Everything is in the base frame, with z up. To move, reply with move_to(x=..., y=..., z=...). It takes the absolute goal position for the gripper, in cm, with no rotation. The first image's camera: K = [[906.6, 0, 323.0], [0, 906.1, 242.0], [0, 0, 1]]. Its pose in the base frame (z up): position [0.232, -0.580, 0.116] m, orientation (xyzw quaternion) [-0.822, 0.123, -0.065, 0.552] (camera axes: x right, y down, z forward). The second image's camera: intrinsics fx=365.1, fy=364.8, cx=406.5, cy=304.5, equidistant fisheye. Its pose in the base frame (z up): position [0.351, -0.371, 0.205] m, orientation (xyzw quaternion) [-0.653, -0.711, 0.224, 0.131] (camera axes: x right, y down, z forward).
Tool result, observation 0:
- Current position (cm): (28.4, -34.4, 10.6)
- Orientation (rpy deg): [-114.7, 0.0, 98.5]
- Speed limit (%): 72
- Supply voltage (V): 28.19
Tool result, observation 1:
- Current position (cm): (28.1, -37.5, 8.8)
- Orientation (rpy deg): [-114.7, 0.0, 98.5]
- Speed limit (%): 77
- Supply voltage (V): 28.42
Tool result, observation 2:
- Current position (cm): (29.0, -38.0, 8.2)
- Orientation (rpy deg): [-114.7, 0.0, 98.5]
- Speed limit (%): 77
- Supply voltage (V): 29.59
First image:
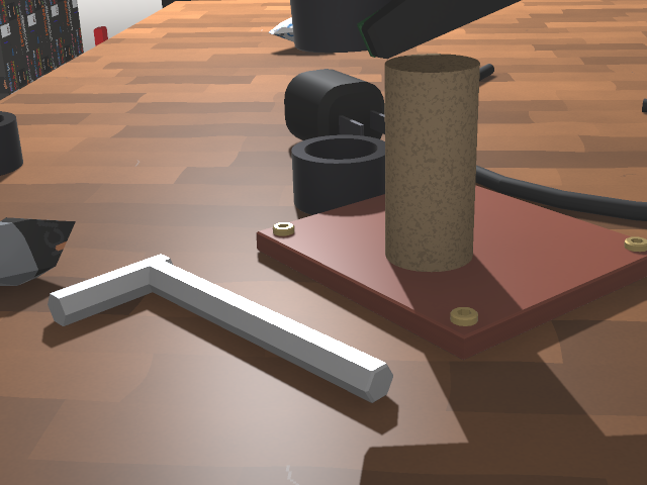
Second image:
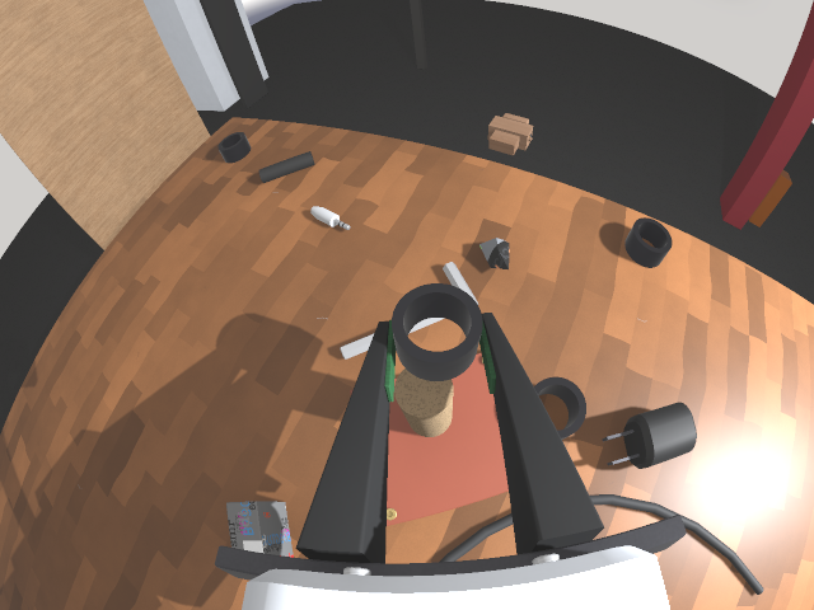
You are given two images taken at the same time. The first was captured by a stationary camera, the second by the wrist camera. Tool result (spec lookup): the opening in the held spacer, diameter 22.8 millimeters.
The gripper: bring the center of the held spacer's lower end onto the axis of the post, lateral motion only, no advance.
move_to(x=30.6, y=-38.4, z=8.2)
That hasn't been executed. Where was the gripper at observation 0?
(28.4, -34.4, 10.6)
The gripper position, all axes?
(29.0, -38.0, 8.2)
